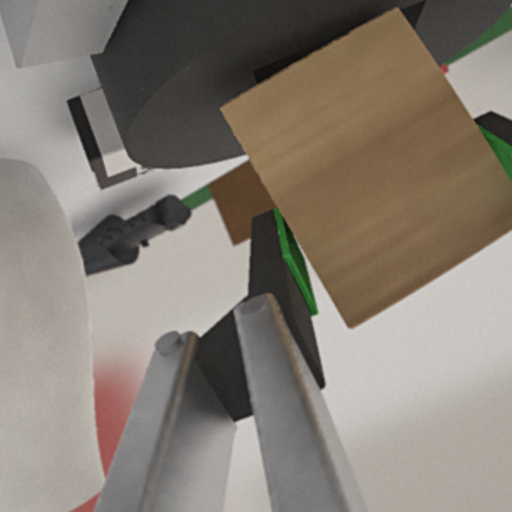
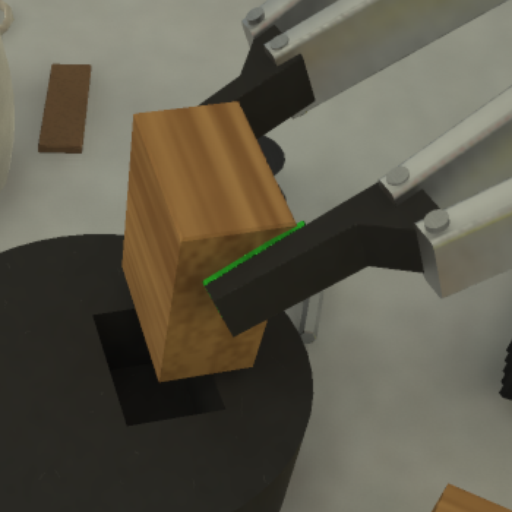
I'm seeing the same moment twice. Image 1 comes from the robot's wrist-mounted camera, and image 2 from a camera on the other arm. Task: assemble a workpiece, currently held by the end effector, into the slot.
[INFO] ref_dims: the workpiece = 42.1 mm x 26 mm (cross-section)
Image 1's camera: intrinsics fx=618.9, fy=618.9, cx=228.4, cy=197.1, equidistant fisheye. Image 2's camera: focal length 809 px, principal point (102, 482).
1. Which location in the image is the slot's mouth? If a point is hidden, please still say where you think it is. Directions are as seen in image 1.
(339, 53)
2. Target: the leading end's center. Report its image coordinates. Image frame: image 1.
(310, 73)
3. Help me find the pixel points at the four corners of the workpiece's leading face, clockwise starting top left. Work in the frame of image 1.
(221, 105), (393, 7), (381, 49), (236, 133)
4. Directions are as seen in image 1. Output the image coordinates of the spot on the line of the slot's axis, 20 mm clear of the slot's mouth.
(375, 127)
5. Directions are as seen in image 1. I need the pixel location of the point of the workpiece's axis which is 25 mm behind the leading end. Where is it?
(370, 170)
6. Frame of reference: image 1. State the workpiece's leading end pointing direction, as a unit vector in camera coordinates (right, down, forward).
[-0.49, -0.85, 0.17]
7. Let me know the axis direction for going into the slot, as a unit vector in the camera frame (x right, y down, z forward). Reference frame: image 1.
[-0.38, -0.91, 0.16]
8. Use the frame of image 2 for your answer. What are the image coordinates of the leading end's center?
(184, 316)
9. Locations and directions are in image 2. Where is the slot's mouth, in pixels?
(156, 359)
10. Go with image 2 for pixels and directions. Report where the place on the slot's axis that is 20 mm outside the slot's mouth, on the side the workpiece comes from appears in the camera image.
(160, 304)
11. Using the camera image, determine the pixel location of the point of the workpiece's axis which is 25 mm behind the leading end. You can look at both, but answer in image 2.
(196, 249)
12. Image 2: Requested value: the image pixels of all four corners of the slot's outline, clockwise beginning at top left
(92, 314), (181, 301), (226, 409), (126, 426)
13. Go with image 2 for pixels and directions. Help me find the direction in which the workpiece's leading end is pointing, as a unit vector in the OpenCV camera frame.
[-0.03, 0.49, 0.87]
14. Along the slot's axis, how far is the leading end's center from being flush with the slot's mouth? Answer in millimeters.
4.9 mm
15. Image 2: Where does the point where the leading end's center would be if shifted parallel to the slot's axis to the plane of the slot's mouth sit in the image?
(183, 329)
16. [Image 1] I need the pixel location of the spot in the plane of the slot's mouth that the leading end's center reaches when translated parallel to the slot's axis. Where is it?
(300, 54)
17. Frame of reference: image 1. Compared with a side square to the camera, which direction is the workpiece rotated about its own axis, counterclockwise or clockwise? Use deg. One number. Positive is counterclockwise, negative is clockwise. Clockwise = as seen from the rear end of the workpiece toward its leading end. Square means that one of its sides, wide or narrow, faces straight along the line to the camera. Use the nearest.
-9
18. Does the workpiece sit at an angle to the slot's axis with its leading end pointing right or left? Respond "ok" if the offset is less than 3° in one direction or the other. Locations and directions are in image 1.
Left
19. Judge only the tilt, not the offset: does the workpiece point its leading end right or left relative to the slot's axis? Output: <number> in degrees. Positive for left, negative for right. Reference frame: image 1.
7
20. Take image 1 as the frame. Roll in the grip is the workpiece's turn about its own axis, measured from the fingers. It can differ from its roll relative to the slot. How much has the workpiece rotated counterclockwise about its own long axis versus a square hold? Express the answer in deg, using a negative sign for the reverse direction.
-4
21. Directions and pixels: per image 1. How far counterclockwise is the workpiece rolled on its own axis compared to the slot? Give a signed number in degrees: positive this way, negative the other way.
0
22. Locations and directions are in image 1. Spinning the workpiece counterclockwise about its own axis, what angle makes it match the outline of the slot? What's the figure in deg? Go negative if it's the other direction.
0
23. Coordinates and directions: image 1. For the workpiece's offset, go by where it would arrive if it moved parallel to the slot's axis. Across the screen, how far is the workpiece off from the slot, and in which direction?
8.2 mm to the left
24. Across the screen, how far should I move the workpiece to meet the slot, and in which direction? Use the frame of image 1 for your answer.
8.2 mm to the right
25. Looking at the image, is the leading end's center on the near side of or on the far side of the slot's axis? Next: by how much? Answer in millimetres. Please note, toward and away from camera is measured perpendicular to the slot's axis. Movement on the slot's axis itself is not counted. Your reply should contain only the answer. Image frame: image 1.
12.2 mm to the near side
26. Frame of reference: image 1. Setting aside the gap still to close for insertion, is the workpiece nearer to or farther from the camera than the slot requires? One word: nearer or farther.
nearer
